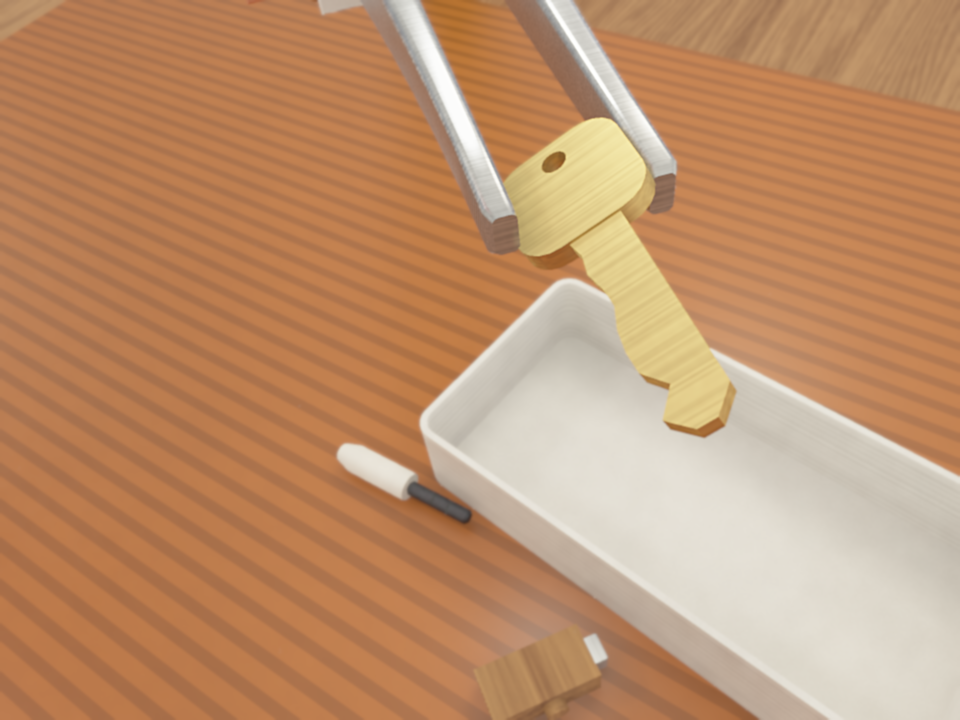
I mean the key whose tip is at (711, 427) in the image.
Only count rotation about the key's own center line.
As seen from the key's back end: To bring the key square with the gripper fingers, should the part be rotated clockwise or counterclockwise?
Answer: Counterclockwise
